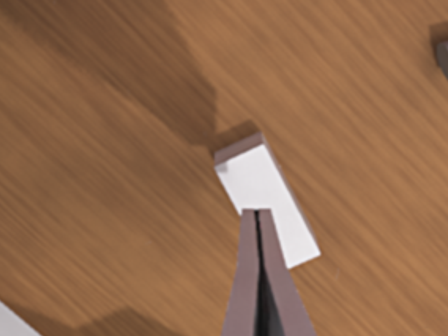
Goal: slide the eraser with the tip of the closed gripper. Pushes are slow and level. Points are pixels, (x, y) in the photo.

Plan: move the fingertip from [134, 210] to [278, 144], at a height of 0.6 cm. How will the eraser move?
It slides, and turns clockwise by about 50° (seen from above).
